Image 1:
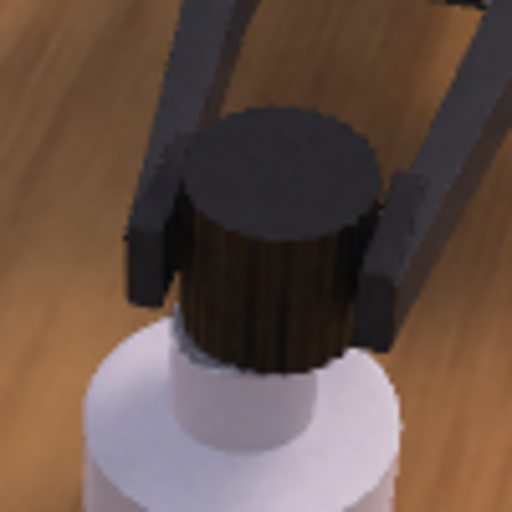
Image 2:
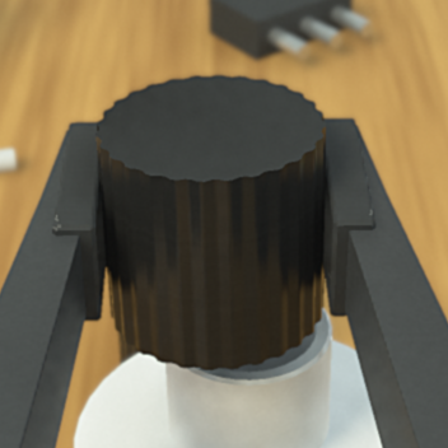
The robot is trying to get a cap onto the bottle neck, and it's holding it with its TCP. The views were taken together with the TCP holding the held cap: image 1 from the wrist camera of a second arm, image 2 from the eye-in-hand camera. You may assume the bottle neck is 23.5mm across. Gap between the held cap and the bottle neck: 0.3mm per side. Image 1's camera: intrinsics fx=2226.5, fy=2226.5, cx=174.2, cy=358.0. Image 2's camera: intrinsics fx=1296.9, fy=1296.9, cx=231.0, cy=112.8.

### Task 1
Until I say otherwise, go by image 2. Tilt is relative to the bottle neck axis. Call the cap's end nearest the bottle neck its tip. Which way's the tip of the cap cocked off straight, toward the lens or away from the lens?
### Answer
Toward

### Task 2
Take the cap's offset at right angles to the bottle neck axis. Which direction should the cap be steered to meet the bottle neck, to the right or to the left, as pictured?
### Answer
It should be steered to the right.

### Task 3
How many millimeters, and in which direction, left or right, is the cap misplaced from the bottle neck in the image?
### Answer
4 mm, left
